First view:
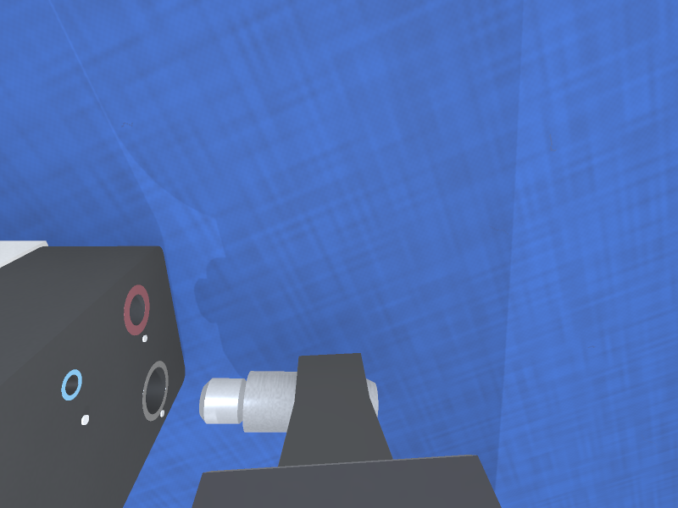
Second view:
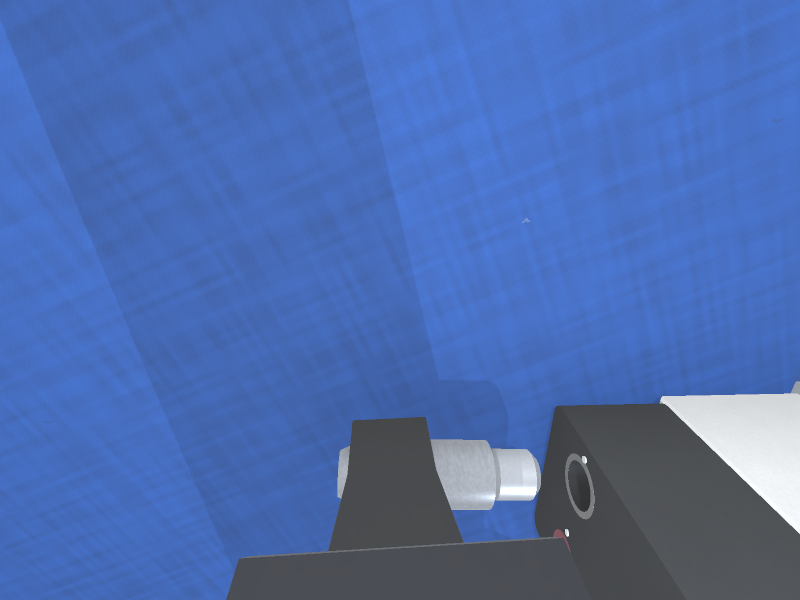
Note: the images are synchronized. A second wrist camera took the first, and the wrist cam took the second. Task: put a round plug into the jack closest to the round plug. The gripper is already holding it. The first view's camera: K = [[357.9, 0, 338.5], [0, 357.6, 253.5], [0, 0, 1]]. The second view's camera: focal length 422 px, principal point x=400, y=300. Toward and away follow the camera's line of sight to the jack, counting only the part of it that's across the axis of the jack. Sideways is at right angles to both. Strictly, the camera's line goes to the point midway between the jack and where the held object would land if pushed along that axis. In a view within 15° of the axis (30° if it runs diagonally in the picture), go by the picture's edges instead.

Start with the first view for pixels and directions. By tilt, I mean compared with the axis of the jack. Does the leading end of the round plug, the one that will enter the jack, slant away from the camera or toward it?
toward

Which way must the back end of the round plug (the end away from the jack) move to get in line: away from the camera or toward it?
Toward it

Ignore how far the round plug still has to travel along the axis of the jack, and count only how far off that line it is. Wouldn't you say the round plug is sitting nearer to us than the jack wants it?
No

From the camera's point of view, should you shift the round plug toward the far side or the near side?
The near side

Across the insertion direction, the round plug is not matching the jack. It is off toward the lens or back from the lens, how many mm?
Back from the lens, 3.4 mm.

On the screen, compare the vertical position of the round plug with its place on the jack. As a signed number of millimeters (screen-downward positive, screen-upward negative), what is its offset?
+3.4 mm

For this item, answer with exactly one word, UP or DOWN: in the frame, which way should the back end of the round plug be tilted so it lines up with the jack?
UP

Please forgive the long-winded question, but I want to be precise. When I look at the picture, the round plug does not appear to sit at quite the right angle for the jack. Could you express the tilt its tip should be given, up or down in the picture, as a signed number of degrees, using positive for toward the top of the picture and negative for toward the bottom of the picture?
-2°

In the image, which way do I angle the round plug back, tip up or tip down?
Tip down
